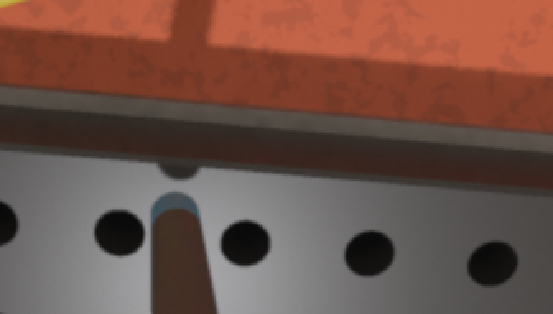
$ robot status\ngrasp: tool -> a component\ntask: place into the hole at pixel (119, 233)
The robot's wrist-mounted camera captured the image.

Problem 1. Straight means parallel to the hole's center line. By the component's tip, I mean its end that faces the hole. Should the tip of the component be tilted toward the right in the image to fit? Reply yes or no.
yes
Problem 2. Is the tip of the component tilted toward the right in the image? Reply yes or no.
no
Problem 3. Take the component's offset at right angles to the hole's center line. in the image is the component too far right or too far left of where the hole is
too far right
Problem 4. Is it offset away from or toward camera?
Toward
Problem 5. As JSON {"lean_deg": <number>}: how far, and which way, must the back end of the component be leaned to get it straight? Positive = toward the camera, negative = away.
{"lean_deg": -2}
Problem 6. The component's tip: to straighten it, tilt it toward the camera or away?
Toward, by 2°.
